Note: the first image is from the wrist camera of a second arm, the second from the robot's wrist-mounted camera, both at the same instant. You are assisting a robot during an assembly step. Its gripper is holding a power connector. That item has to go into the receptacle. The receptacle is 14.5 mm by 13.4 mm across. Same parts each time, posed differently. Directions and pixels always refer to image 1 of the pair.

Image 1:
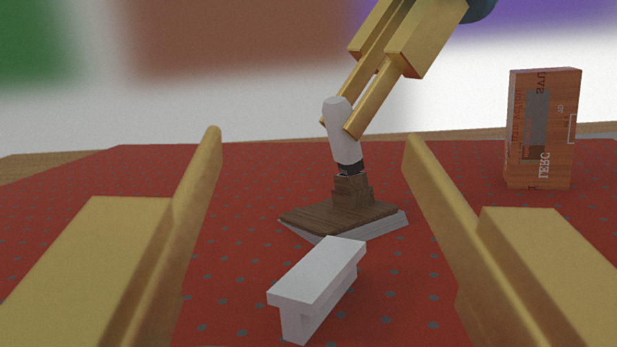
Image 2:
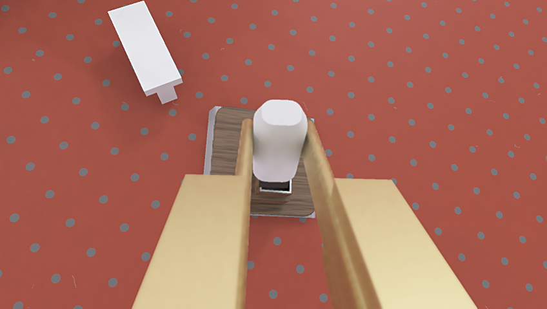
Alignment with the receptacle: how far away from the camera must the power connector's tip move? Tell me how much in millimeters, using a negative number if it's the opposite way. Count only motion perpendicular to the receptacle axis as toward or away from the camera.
2

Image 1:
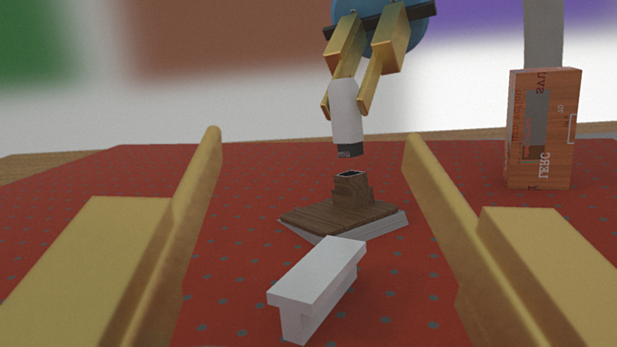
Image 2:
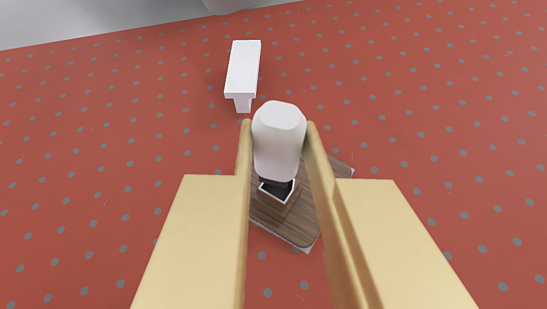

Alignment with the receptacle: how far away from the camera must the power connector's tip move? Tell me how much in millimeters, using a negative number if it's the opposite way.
1

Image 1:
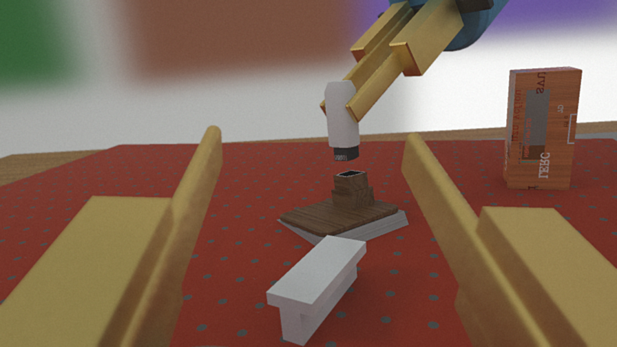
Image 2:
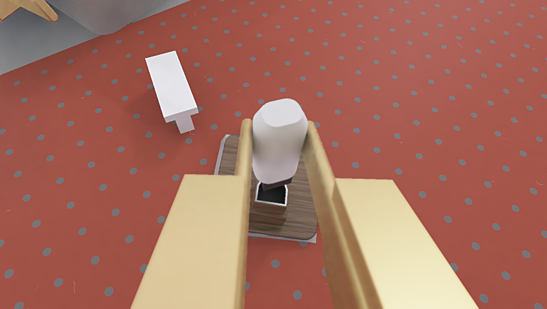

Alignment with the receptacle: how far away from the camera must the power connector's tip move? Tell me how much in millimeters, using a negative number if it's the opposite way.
3

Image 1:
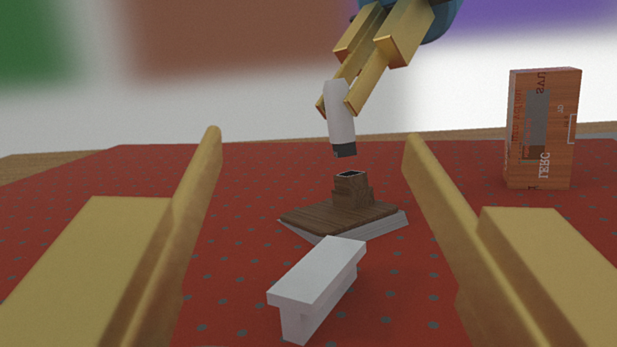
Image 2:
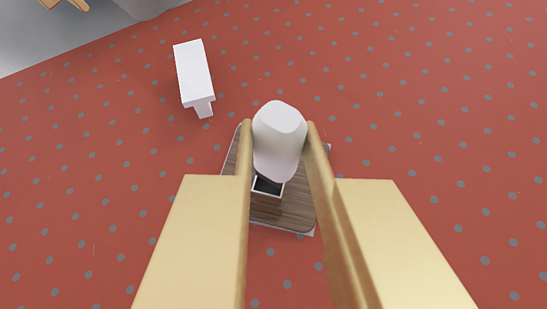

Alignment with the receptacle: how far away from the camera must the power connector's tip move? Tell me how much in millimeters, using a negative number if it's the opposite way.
-1

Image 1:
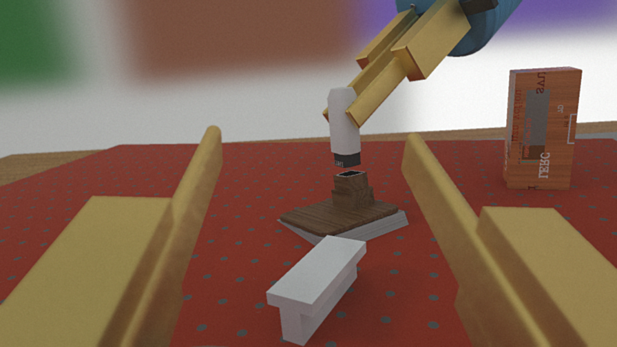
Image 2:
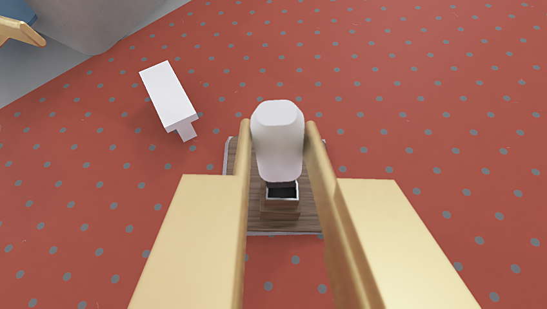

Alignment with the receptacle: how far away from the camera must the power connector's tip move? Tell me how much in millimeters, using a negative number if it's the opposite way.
2

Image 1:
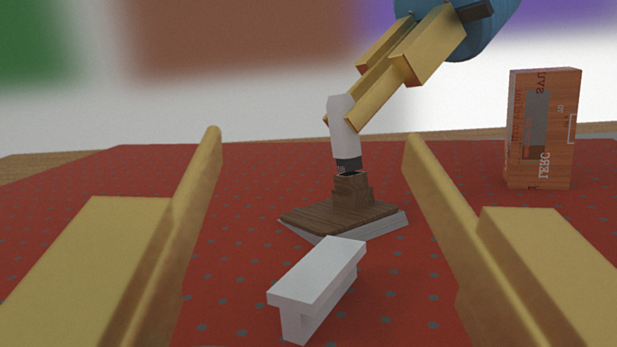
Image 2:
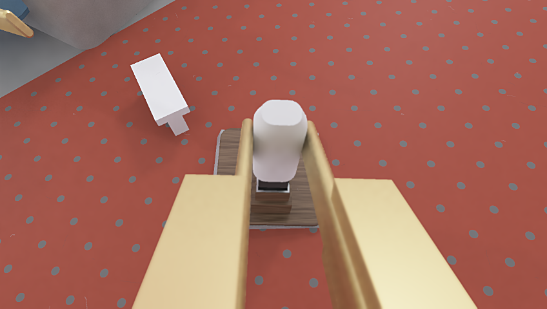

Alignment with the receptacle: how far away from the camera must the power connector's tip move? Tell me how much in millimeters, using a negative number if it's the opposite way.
0
